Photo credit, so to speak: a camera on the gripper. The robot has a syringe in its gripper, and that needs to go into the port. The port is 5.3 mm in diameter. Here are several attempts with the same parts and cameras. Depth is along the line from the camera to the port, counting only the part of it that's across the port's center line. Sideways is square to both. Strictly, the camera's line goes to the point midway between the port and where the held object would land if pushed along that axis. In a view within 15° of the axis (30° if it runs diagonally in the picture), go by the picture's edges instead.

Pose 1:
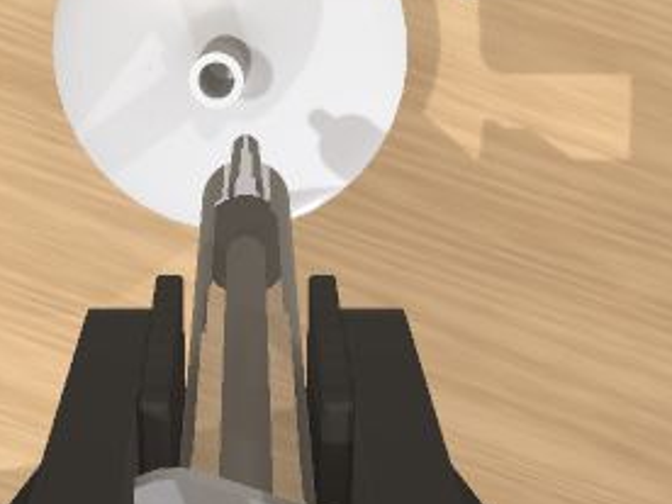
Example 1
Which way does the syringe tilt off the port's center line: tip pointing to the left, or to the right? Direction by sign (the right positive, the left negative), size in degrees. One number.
-4
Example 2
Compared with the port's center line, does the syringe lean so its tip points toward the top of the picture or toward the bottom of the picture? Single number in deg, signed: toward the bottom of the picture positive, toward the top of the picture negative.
-5
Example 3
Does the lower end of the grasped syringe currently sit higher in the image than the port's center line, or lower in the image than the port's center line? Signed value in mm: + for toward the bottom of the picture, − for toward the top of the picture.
4
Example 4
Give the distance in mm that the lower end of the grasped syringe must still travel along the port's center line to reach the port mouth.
Can't tell exactly from nearly end-on: about 14 to 37 mm. A look from the side would settle it.

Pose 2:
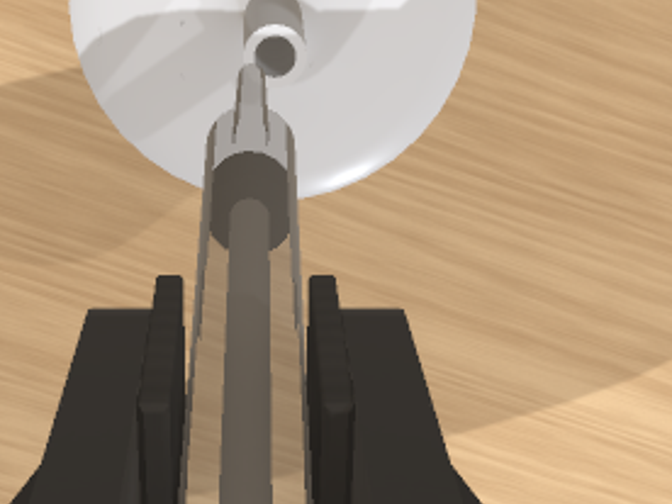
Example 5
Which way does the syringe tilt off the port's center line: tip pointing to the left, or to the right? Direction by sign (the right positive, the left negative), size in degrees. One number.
0
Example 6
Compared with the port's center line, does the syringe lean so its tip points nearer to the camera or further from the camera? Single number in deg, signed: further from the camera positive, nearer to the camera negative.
-5
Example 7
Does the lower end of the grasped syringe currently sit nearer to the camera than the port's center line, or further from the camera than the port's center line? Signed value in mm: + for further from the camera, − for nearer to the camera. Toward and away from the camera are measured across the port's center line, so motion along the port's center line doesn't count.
1
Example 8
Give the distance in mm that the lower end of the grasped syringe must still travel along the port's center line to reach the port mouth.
4 mm

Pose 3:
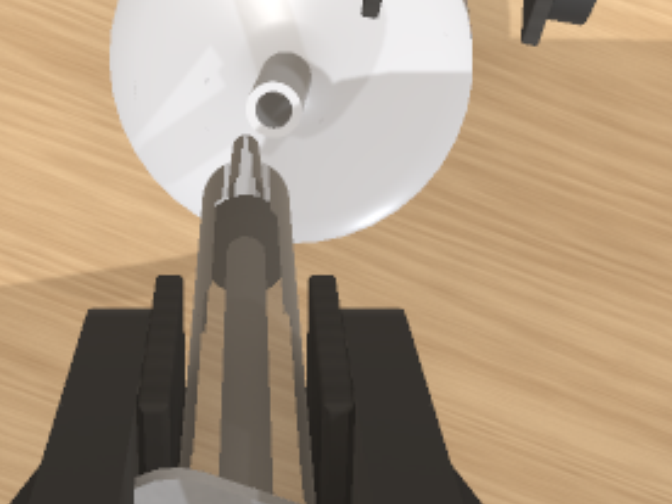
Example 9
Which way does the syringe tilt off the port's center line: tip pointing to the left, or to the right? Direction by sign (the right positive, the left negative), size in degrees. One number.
-6
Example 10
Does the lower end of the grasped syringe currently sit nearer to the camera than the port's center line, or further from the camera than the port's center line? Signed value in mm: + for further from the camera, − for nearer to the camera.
-1
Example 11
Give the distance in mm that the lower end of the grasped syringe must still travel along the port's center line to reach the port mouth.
23 mm

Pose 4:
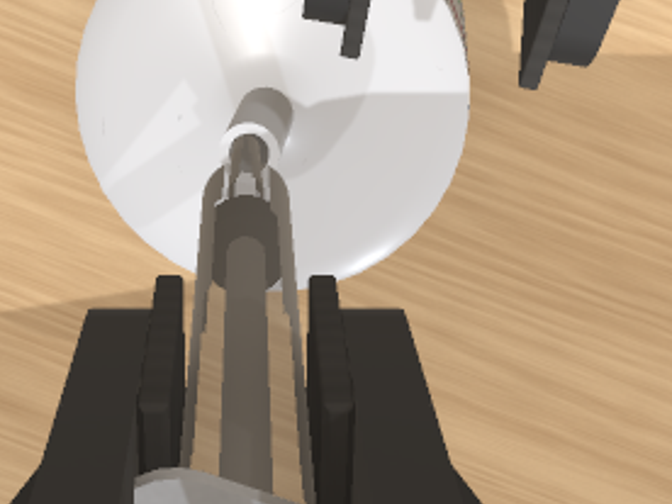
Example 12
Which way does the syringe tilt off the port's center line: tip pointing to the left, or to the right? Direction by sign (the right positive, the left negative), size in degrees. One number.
-7
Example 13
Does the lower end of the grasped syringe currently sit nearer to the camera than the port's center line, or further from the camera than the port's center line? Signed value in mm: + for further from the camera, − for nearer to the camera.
-1
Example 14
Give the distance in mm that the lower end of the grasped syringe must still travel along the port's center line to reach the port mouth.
3 mm

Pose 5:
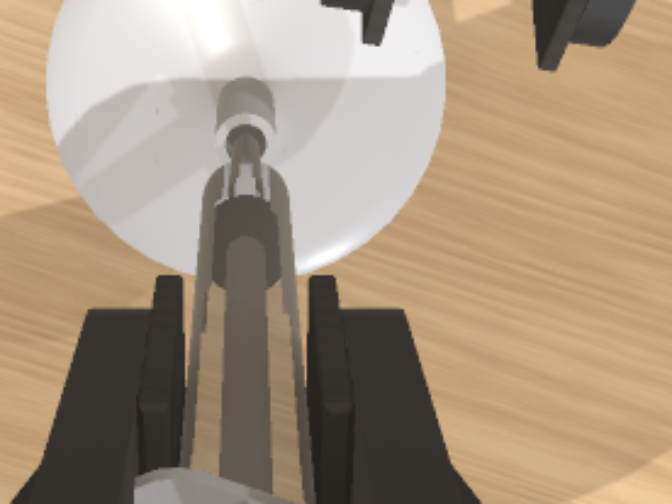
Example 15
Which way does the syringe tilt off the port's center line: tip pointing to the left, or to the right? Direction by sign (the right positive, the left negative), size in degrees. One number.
0
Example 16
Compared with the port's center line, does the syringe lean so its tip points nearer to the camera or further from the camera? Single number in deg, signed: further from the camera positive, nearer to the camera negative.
0
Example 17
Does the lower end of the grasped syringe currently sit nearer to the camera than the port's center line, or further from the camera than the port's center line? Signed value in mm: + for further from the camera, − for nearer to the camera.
0
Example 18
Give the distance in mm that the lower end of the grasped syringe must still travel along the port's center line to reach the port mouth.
2 mm

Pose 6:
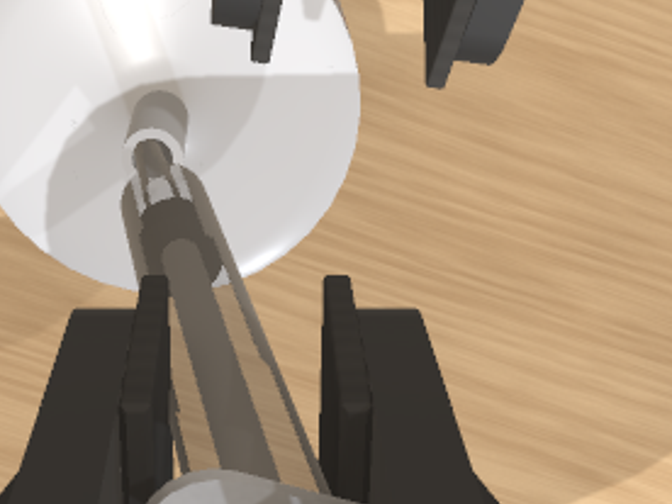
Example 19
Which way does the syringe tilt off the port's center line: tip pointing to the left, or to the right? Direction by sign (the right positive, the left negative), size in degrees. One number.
-8
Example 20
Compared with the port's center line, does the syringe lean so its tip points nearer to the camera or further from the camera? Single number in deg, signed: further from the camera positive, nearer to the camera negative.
2
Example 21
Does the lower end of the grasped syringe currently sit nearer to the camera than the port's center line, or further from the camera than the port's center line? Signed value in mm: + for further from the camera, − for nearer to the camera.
-2
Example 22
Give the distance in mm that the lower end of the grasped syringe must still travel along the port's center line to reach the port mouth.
3 mm

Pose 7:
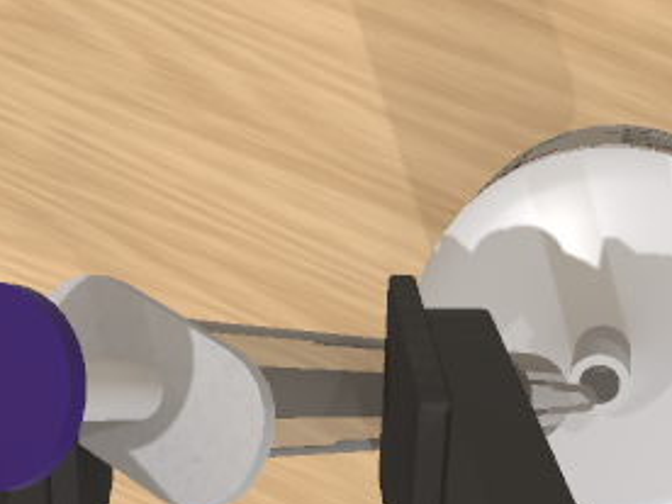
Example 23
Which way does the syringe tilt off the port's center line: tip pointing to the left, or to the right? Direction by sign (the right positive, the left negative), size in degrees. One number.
16
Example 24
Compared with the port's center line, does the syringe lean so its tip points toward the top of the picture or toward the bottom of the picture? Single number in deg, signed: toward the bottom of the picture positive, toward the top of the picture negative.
13
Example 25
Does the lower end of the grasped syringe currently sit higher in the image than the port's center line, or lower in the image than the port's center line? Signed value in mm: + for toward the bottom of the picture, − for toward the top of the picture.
0
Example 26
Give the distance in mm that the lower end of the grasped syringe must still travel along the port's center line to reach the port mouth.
Can't tell exactly from nearly end-on: about 0 to 15 mm. A look from the side would settle it.

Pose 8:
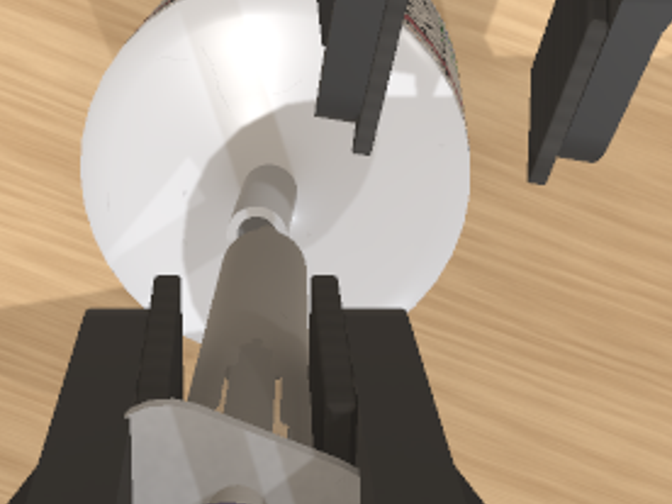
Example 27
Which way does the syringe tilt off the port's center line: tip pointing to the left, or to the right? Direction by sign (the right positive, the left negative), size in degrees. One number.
-2
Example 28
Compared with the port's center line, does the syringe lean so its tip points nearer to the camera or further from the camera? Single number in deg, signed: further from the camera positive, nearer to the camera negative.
9
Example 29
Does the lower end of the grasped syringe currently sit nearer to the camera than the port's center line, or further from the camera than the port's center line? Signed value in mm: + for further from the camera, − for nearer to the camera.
-1
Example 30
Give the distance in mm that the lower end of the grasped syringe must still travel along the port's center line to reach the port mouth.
1 mm
